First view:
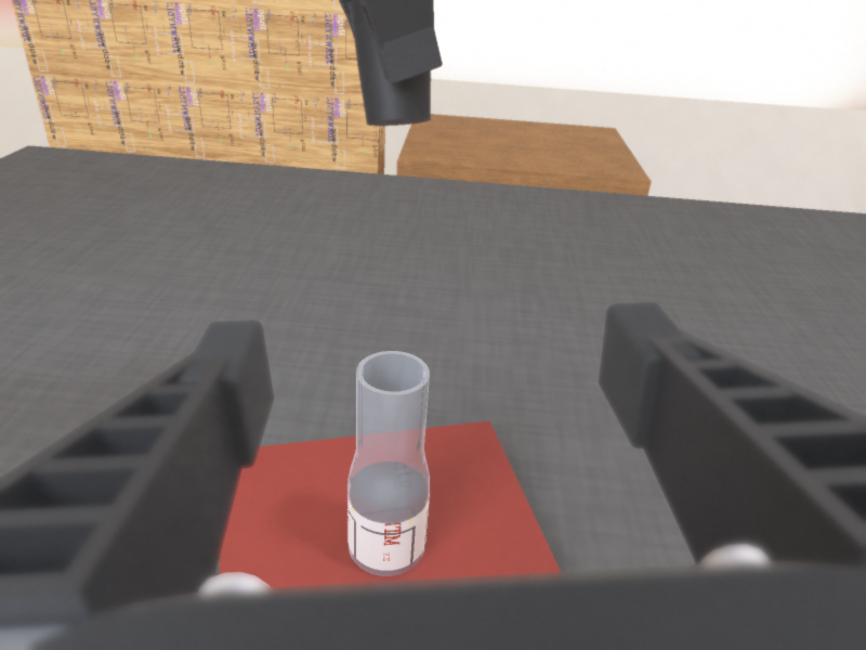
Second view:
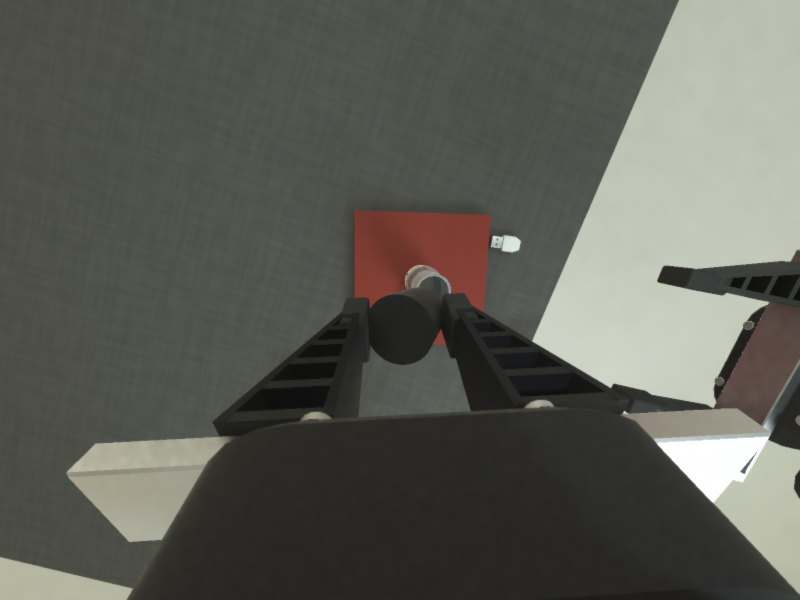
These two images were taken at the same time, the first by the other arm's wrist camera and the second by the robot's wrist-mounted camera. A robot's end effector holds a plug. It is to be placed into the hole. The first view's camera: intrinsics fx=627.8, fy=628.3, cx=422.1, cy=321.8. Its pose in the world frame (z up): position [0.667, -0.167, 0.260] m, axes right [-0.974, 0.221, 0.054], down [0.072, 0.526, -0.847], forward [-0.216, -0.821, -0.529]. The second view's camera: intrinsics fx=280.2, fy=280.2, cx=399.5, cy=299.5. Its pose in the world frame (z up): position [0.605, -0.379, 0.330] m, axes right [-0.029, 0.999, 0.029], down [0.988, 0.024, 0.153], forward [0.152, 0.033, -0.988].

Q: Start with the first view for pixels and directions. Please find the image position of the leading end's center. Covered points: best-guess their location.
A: (398, 122)

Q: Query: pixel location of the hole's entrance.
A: (393, 371)

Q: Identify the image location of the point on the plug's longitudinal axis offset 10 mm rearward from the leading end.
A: (396, 88)

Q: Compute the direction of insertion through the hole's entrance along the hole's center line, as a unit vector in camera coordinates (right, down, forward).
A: [-0.05, 0.85, 0.53]

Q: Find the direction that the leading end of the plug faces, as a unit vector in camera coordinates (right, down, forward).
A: [0.07, 0.98, 0.21]

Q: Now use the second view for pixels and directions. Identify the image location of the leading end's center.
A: (424, 308)

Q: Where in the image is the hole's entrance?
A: (433, 291)

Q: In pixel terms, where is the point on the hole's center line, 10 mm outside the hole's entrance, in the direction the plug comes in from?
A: (435, 293)

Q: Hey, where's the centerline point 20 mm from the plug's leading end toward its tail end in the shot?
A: (410, 319)

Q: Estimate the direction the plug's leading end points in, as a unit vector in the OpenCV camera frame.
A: [0.33, -0.18, 0.93]

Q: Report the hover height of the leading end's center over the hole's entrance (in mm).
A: 85 mm

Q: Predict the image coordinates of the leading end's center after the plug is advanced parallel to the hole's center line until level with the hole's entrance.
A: (410, 287)

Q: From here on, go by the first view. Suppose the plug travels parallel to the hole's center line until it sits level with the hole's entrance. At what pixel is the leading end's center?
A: (391, 345)

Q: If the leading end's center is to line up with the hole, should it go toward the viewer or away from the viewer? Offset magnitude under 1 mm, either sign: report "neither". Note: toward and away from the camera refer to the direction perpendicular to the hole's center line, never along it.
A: toward

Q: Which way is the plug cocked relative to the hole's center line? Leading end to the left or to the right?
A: right

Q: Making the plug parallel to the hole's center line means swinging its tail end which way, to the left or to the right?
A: right

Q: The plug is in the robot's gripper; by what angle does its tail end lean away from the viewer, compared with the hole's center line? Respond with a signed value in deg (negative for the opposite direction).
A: +20

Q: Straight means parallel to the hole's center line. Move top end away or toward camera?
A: toward

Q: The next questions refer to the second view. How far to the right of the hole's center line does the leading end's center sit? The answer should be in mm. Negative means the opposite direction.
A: -17

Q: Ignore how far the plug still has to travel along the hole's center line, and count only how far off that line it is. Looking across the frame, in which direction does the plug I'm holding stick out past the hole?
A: To the left.
